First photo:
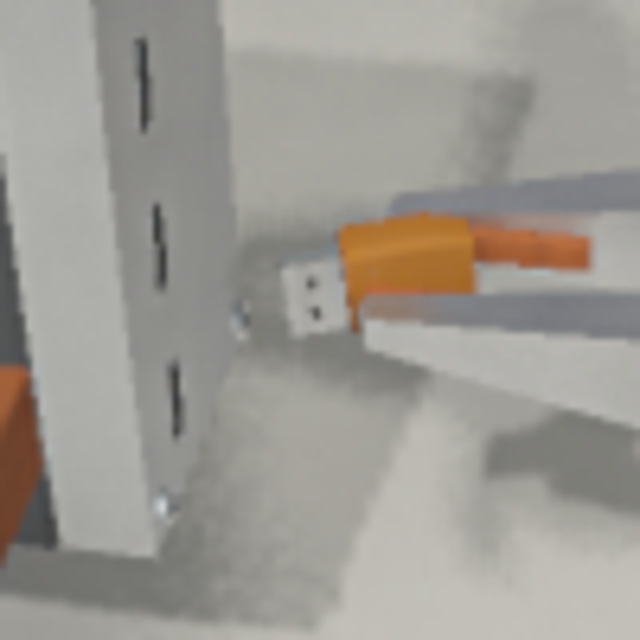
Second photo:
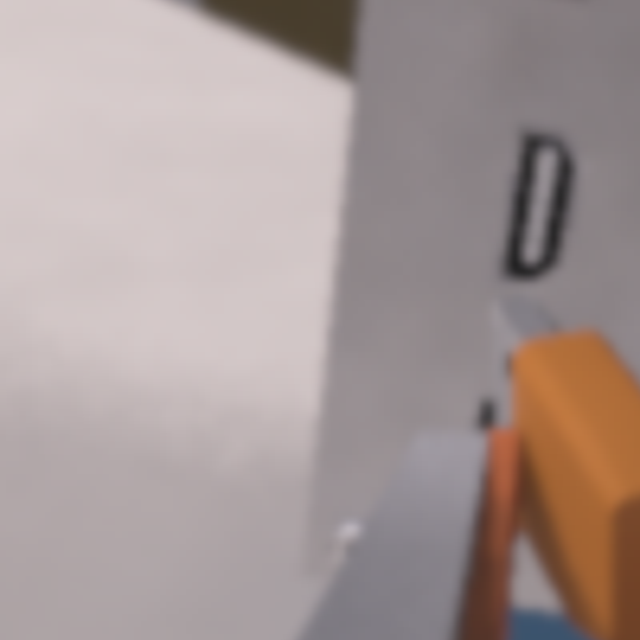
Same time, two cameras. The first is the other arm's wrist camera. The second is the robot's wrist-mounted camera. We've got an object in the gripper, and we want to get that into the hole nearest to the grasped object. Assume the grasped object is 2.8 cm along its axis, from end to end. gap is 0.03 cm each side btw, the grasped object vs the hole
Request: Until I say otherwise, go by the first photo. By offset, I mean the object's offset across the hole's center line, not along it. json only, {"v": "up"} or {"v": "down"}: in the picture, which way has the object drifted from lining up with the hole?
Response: {"v": "down"}

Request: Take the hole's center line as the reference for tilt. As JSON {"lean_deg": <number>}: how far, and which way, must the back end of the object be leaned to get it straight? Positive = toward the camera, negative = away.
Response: {"lean_deg": 14}

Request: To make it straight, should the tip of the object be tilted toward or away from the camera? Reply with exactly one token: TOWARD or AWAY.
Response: AWAY

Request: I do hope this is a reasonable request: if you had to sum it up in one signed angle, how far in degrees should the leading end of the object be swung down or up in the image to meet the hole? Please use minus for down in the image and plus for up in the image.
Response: +16°

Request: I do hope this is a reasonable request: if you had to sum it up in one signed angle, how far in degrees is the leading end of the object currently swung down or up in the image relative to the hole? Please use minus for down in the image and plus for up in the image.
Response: -16°

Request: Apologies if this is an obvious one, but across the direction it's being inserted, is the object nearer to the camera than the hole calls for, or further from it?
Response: further

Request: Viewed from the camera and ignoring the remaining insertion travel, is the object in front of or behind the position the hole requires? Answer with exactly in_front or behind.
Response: behind

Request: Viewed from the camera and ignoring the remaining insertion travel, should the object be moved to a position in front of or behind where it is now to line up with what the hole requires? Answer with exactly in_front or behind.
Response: in_front
